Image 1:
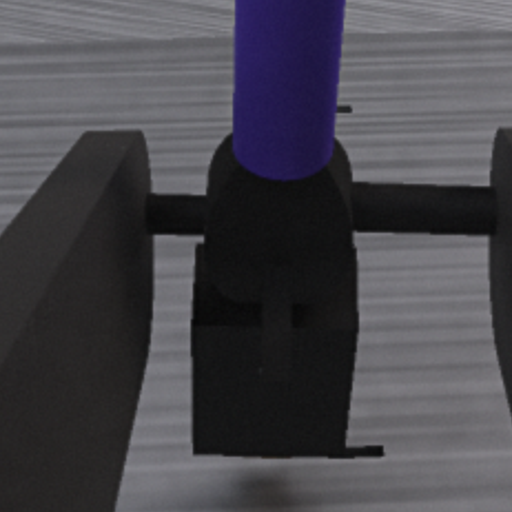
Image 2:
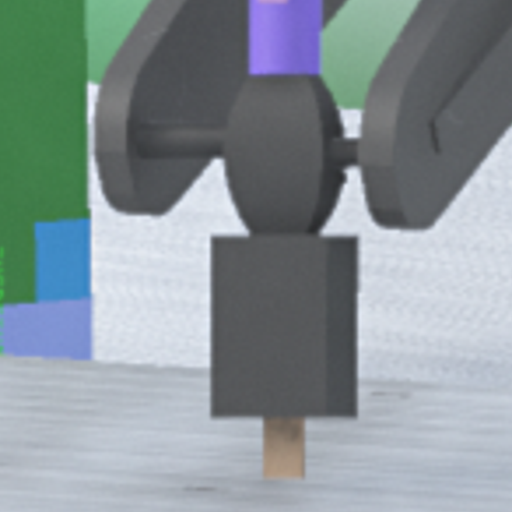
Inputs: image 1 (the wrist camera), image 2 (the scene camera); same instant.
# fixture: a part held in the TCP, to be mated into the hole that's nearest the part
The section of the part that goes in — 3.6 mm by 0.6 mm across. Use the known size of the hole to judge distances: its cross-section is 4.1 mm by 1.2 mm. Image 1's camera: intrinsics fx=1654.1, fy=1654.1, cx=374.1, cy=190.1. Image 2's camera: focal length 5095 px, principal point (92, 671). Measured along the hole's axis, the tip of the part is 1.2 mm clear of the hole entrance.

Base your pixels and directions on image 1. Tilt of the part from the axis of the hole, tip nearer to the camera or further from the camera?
further
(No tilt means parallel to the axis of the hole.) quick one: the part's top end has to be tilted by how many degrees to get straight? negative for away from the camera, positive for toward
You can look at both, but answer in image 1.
-10°
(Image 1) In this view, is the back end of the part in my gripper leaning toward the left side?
No
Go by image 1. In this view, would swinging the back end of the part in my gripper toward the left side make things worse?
No
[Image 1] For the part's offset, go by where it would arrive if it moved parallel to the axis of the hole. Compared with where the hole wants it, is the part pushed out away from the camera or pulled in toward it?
Pulled in
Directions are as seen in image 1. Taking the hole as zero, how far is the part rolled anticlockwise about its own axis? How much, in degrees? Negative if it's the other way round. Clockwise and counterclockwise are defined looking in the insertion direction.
-2
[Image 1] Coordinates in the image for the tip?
(267, 454)
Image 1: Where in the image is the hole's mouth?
(356, 452)
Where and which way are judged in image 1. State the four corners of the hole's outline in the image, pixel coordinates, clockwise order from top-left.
(327, 447), (383, 445), (384, 457), (328, 459)
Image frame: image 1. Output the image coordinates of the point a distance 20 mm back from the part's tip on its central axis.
(276, 284)
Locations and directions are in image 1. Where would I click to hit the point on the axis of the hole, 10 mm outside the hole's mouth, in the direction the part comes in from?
(356, 355)
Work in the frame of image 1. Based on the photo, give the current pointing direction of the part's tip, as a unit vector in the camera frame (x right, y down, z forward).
[-0.08, 0.66, 0.75]
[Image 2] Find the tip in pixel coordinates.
(283, 478)
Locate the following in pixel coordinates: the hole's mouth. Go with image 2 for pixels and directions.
(207, 489)
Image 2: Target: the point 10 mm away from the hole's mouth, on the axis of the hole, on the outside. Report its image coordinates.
(205, 370)
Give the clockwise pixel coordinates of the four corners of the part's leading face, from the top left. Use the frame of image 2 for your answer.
(262, 478), (265, 477), (305, 478), (302, 478)
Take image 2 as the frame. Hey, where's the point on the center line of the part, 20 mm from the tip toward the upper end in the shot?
(284, 234)
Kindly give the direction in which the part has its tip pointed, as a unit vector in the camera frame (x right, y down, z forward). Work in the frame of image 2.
[0.00, 1.00, 0.07]
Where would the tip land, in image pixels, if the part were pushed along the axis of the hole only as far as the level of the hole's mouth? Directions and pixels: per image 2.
(284, 492)
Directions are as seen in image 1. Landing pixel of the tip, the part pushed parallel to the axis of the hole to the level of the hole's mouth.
(267, 465)
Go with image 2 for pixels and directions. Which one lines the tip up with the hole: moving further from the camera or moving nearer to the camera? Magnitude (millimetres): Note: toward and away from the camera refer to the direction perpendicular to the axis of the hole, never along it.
2 mm further
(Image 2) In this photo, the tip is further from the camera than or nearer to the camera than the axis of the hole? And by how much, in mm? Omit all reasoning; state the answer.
2 mm nearer
